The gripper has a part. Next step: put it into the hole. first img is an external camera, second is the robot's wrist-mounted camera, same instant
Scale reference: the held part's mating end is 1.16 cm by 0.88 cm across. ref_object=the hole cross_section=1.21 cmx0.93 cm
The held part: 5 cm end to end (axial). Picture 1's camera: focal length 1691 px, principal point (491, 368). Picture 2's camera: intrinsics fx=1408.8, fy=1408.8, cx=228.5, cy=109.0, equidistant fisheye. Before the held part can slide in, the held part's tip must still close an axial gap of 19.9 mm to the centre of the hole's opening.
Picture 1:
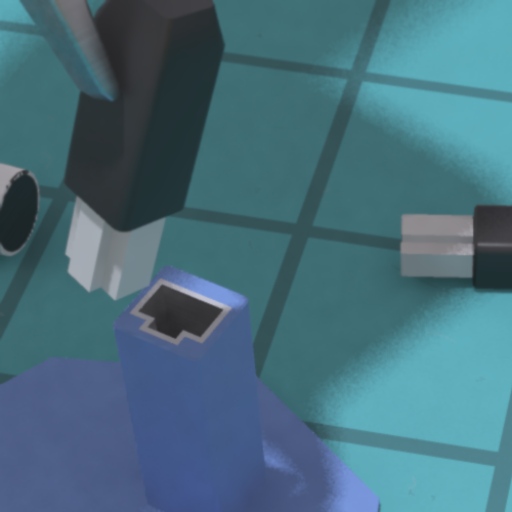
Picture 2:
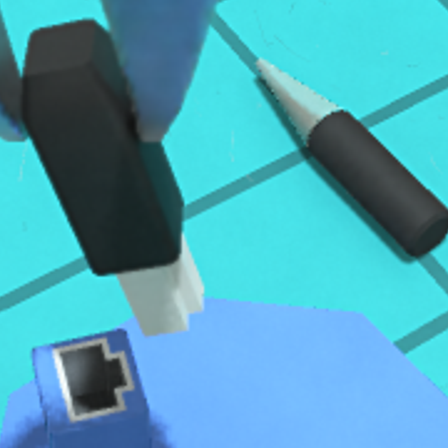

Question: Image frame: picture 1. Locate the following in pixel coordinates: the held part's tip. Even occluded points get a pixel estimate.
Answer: (107, 271)
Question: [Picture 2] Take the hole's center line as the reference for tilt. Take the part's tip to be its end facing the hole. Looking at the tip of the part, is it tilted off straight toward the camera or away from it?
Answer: Toward
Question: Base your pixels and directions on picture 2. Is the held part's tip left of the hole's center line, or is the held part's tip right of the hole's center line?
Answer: right
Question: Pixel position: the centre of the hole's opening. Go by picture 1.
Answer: (181, 310)
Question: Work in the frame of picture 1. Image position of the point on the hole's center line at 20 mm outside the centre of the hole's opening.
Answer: (168, 222)
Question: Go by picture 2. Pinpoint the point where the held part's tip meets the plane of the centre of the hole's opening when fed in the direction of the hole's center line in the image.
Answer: (171, 373)
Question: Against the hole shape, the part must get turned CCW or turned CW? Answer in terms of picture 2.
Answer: CCW
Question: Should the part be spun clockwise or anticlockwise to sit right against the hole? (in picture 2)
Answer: anticlockwise
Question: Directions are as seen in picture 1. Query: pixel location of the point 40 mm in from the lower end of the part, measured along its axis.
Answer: (154, 55)
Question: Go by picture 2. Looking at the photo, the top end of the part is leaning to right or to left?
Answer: left
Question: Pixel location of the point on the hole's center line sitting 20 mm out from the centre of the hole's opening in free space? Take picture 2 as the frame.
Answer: (78, 311)
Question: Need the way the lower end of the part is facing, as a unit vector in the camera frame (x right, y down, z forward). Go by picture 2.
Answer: [0.24, 0.74, 0.63]
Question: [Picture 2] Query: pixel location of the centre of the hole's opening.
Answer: (88, 379)
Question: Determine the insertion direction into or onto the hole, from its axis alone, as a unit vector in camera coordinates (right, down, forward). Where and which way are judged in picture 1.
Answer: [-0.04, 0.66, 0.75]
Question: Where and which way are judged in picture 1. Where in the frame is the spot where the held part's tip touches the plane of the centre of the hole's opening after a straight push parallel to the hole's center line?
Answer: (123, 358)
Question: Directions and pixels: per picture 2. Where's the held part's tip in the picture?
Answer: (167, 305)
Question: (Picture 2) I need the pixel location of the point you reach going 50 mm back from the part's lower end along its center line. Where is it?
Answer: (59, 48)
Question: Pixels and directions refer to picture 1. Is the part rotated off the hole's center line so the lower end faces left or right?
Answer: left
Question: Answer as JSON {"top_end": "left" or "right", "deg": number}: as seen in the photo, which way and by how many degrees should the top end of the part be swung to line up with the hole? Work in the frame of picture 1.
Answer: {"top_end": "left", "deg": 17}
